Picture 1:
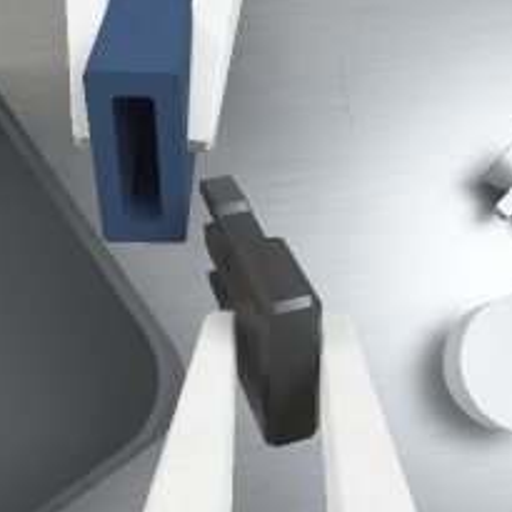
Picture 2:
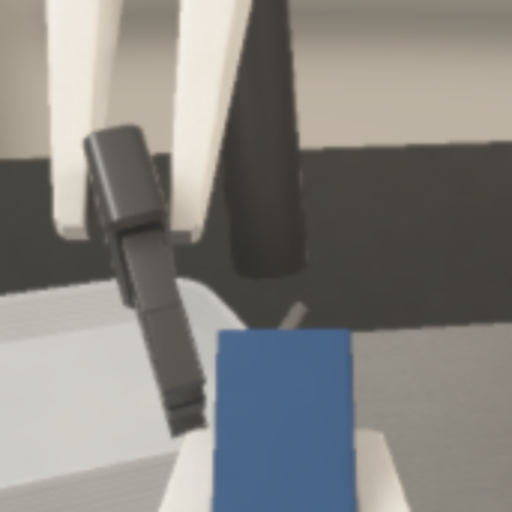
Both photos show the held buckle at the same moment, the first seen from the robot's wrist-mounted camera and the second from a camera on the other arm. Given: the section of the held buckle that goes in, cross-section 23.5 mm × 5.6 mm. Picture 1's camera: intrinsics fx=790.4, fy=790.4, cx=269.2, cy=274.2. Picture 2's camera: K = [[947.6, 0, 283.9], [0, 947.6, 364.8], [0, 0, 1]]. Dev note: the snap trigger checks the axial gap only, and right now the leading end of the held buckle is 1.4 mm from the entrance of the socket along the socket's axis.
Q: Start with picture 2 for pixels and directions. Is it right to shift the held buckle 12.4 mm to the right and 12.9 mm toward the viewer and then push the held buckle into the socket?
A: No. Tilt the held buckle's rear end 18° to the right and 3° away from the viewer, pivoting on its leading end. Twist it 3° clockwise, as seen from its rear end. Then make that move, and guide it straight in.
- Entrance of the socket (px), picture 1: (138, 164)
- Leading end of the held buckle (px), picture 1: (219, 230)
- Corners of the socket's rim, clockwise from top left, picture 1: (110, 95), (154, 96), (162, 225), (124, 224)
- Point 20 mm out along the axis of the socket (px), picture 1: (122, 240)
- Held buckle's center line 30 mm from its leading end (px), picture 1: (275, 343)
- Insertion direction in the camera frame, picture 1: [-0.01, -0.65, 0.76]
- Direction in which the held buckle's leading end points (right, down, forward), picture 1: [-0.31, -0.58, 0.75]
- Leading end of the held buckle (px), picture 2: (187, 410)
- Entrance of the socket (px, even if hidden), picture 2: (284, 386)
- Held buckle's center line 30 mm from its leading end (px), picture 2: (132, 223)
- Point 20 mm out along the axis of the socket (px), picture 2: (284, 245)
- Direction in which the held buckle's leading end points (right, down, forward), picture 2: [0.30, 0.90, -0.32]
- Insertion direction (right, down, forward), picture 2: [0.00, 0.92, -0.40]
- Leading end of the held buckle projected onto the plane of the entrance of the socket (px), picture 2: (187, 420)
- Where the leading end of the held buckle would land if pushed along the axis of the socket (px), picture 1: (219, 225)
